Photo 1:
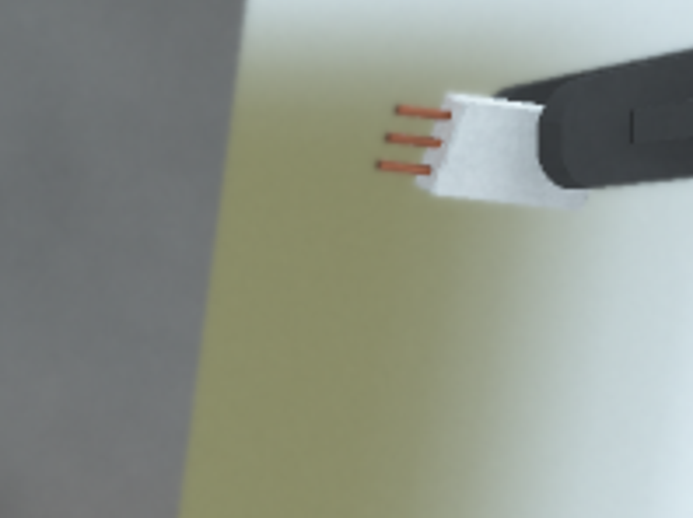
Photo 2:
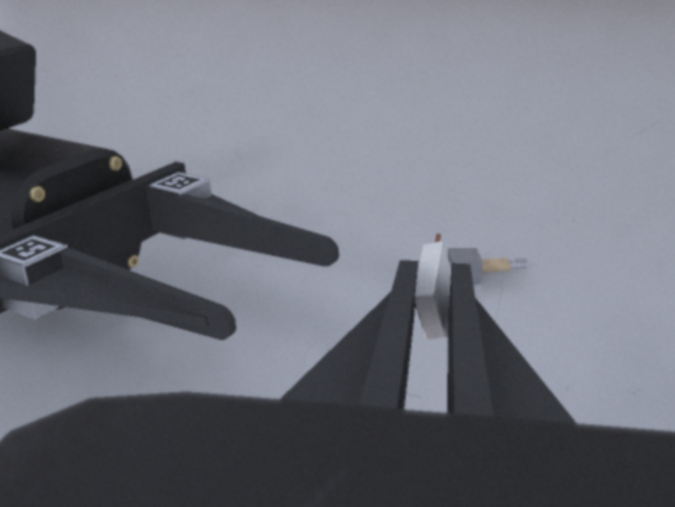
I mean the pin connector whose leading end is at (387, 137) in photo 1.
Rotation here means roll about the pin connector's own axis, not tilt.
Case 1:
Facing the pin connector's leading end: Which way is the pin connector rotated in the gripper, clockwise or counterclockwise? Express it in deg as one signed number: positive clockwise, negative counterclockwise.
18
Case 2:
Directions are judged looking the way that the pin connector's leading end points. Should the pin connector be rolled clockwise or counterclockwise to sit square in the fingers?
clockwise
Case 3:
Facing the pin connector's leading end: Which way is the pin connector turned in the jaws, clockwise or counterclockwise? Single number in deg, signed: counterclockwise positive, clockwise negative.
-18
